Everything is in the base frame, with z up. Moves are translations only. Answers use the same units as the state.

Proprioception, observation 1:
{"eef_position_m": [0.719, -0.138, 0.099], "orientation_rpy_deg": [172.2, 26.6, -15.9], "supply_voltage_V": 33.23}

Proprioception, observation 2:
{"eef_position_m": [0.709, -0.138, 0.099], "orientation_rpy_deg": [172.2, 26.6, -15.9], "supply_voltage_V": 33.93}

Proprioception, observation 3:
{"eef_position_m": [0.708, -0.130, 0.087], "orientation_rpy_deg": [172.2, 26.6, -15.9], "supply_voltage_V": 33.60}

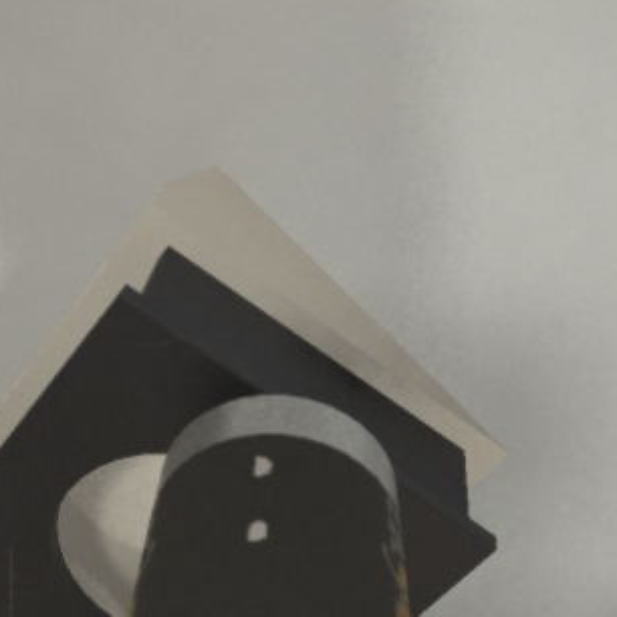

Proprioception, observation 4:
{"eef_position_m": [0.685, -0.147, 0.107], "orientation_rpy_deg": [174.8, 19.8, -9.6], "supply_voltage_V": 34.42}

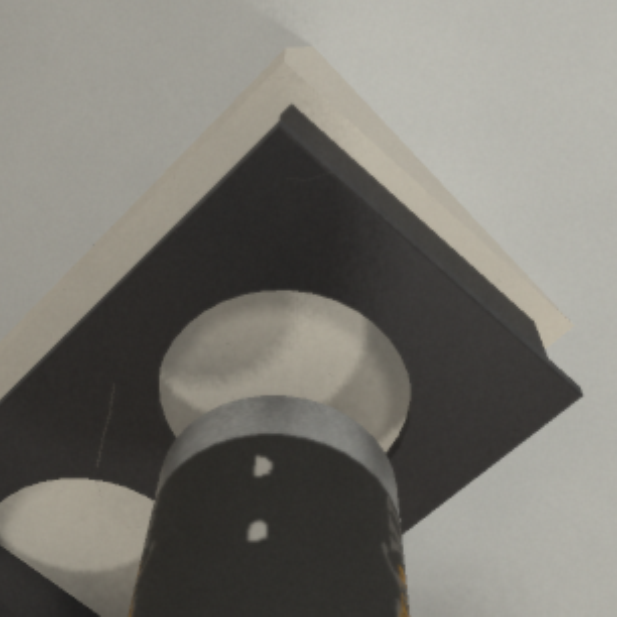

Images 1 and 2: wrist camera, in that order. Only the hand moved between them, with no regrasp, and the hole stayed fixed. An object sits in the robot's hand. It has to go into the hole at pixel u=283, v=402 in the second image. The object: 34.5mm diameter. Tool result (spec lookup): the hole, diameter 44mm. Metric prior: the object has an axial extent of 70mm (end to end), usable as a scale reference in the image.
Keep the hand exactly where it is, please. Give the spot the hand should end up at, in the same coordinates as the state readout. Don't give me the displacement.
[0.685, -0.147, 0.107]
